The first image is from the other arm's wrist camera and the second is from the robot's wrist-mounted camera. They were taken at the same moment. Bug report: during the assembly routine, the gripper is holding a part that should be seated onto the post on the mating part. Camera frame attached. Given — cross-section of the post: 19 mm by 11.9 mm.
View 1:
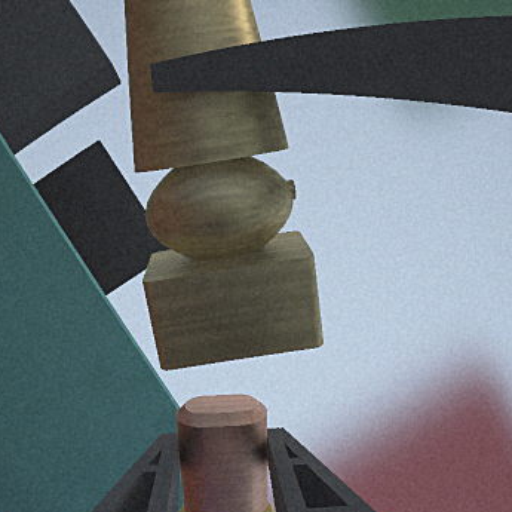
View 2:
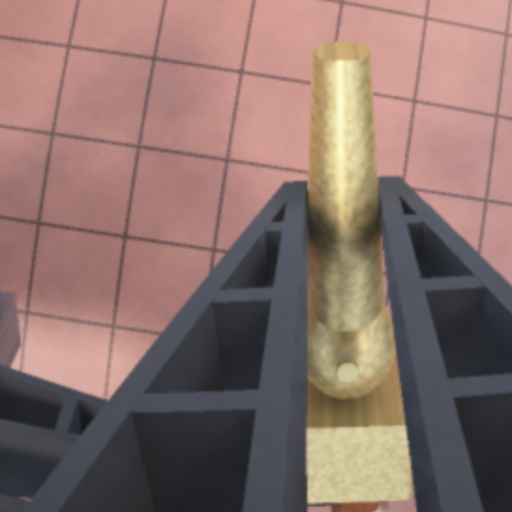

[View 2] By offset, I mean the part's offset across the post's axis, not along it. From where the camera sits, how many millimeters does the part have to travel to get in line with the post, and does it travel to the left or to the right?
1.7 mm, to the right

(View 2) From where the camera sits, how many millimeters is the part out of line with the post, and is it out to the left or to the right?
1.7 mm, to the left

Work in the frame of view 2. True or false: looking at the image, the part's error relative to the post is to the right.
False

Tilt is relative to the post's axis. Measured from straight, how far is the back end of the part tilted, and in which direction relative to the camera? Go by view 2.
7°, away from the camera

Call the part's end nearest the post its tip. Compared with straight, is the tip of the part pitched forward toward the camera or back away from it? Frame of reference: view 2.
The tip is pitched forward toward the camera.

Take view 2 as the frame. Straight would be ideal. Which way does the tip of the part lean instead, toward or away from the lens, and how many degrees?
Toward the lens, 7°

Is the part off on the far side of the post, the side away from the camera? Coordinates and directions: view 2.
No

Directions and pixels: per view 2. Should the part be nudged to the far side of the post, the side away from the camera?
Yes

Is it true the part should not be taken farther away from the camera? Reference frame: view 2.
No

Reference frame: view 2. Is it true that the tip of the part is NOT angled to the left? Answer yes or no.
no

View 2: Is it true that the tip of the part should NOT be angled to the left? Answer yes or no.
yes

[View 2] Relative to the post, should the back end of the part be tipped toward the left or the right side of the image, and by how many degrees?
Toward the left side, 2 degrees
